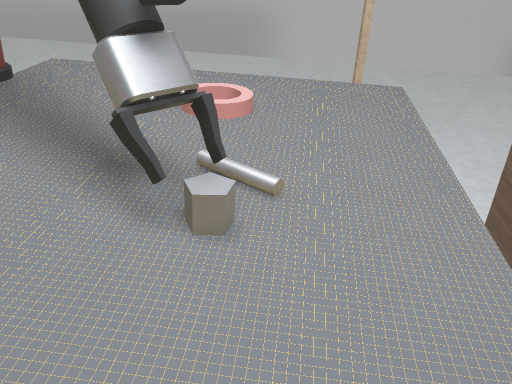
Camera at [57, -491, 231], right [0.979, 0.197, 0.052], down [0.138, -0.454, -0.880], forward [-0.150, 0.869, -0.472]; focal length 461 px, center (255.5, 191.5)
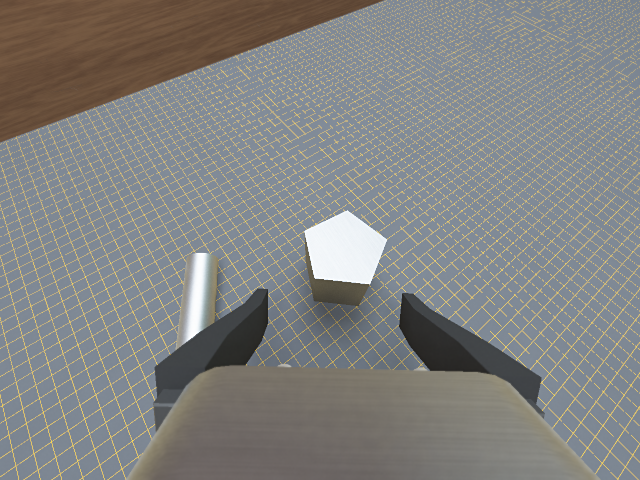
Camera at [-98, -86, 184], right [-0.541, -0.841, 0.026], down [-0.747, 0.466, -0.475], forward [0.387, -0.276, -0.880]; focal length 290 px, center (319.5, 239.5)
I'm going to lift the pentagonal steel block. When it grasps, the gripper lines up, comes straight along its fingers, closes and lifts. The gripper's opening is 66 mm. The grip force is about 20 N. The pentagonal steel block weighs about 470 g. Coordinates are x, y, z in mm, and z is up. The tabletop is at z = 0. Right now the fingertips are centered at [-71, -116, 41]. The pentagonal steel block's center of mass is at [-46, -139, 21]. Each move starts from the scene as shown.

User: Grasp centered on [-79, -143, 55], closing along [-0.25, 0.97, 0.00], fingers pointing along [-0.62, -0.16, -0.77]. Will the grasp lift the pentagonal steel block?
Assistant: No

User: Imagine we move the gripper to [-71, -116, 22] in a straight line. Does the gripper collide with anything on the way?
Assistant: No.

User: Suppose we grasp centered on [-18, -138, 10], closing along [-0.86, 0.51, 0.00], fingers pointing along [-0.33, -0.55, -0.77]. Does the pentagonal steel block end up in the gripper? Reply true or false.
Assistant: false

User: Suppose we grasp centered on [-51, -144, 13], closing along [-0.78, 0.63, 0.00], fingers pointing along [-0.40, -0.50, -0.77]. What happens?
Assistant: It's held firmly, and lifts cleanly.

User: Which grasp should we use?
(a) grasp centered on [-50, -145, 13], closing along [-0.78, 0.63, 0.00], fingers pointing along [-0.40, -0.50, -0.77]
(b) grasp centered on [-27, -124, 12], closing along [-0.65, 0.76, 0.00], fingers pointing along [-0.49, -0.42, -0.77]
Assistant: (a)

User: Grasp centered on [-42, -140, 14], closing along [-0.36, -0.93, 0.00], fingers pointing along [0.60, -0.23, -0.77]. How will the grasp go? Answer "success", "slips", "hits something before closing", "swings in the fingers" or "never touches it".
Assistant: success

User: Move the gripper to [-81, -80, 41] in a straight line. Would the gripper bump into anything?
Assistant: No.
